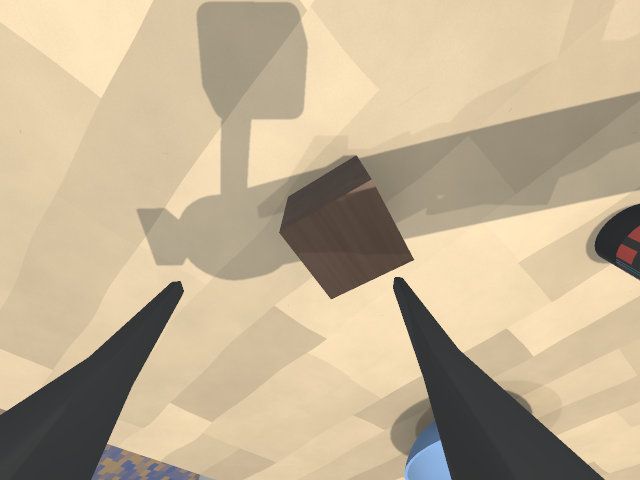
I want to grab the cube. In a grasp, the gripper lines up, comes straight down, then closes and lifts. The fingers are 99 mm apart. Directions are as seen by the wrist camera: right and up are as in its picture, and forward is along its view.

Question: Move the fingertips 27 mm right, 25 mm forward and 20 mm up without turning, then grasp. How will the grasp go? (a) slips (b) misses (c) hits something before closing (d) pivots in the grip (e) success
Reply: e
